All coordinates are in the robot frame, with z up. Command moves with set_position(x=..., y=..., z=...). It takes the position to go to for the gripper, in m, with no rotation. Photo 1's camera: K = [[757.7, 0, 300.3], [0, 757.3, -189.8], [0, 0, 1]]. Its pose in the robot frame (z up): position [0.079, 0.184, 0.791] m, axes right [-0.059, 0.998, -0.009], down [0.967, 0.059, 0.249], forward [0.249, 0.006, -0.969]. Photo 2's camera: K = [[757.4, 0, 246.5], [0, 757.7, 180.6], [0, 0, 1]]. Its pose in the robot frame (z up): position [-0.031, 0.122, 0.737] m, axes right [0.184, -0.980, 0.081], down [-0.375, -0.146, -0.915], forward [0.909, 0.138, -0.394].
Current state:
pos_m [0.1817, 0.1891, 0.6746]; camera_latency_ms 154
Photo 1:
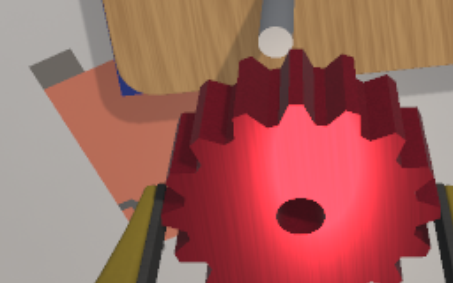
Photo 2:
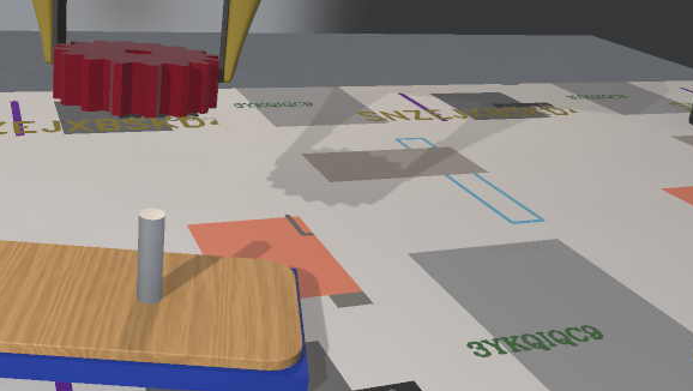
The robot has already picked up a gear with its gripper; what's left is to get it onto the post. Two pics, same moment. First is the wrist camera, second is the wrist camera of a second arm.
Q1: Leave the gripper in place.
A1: set_position(x=0.1817, y=0.1891, z=0.6746)

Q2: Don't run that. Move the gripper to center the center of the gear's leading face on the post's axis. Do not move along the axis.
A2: set_position(x=0.1808, y=0.1827, z=0.6746)
